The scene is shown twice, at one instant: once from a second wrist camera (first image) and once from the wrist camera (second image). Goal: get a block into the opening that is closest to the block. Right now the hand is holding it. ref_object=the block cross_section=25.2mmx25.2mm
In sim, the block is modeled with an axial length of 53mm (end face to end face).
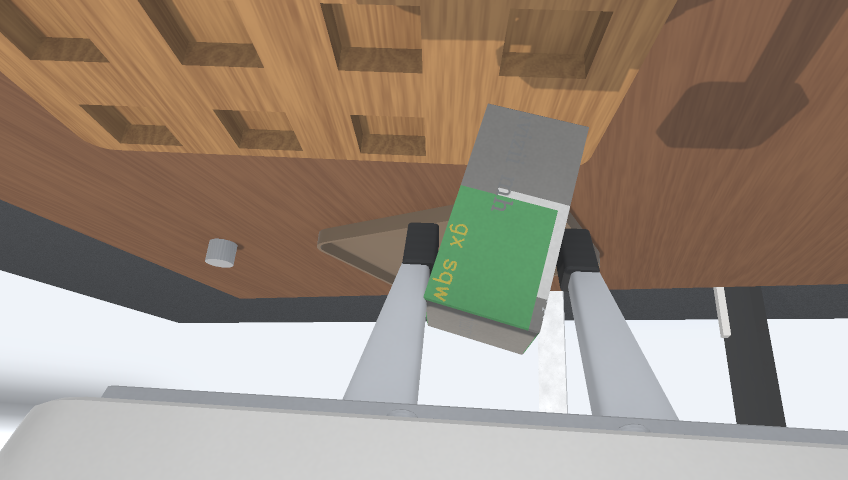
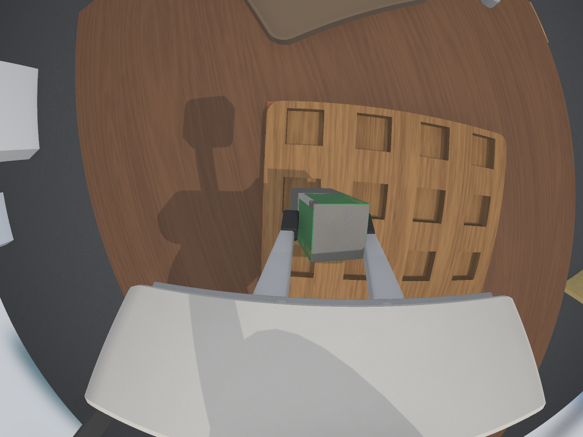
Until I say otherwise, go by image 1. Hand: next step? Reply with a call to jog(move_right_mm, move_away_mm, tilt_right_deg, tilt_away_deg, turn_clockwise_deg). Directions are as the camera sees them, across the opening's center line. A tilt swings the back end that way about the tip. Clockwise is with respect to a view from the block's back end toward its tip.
jog(6.4, 4.1, 14, 4, 1)
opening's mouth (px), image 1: x=550, y=46
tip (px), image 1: x=530, y=142
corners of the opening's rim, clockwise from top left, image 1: x=510, y=8, x=613, y=11, x=585, y=79, x=498, y=76
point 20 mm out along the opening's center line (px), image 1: x=552, y=102
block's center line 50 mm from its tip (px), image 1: x=480, y=317
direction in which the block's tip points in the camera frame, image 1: [0.31, -0.88, 0.36]
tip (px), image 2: x=310, y=208
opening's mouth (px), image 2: x=301, y=196
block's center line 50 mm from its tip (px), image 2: x=338, y=231
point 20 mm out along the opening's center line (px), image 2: x=300, y=199
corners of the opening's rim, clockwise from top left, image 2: x=283, y=176, x=320, y=178, x=318, y=215, x=282, y=213
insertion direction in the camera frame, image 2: [0.07, -0.21, 0.98]
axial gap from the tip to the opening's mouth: 35.3 mm
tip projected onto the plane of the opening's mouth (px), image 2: x=310, y=200
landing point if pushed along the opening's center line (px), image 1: x=528, y=39
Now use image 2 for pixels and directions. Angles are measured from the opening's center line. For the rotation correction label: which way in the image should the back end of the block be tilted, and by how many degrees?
Left, 14°
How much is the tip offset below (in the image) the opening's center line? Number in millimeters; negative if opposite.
3.1
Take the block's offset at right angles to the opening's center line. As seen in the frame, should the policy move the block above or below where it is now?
Above
